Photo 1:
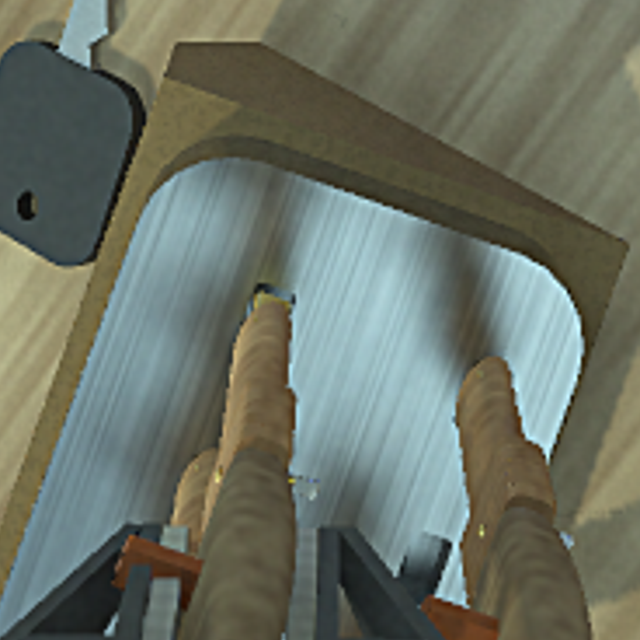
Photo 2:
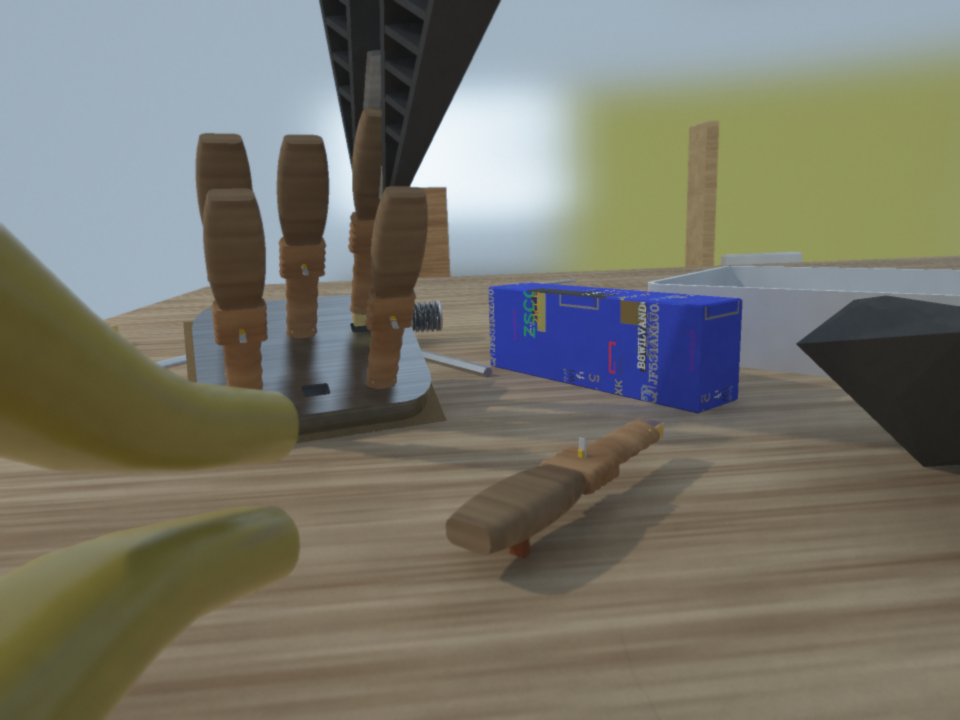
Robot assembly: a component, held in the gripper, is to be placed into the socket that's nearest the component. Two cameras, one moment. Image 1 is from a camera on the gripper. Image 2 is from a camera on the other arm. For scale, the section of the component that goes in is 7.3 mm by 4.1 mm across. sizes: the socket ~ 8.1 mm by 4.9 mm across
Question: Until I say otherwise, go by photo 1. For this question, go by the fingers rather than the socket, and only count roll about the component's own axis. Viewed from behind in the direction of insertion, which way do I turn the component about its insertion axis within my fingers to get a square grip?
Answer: Anticlockwise
